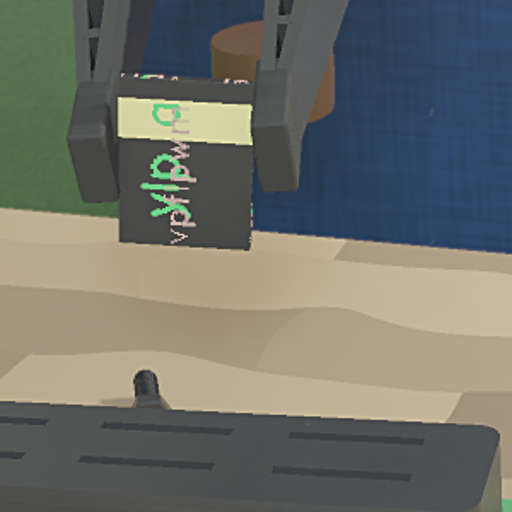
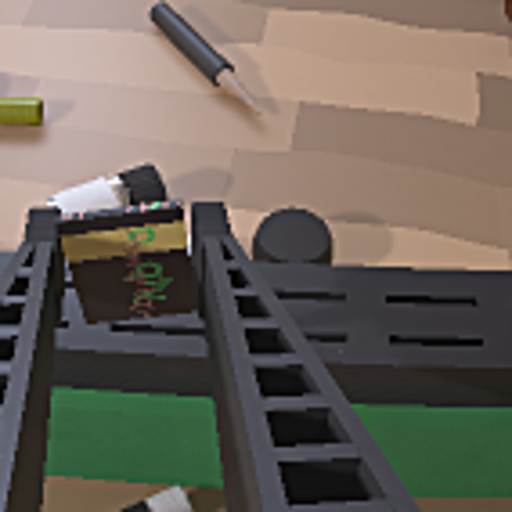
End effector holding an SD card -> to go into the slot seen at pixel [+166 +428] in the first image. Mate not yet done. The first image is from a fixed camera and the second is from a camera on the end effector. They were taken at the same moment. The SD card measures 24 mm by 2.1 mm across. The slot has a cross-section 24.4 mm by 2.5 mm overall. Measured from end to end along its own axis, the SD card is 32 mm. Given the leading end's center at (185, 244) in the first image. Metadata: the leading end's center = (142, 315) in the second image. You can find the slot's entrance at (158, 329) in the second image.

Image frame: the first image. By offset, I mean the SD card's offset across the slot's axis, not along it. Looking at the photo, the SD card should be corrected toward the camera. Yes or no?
Yes

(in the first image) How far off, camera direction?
16.4 mm too far from the camera.

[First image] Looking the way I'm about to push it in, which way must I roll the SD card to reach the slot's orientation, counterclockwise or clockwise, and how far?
Clockwise, 8.0°.

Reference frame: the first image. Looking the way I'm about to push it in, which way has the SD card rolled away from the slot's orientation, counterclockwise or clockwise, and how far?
Counterclockwise, 8.0°.

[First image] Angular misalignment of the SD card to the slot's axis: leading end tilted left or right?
Left

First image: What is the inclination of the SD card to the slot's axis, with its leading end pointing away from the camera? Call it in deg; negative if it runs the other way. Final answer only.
1.2

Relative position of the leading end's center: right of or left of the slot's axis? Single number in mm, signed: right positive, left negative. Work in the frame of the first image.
6.3

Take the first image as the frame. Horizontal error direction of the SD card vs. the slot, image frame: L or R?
R
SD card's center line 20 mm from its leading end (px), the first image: (186, 142)
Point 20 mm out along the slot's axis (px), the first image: (157, 327)
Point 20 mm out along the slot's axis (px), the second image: (155, 278)
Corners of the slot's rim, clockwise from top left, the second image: (110, 323), (208, 328), (207, 336), (109, 331)
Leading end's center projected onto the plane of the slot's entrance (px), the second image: (147, 388)
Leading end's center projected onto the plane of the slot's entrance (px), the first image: (197, 385)
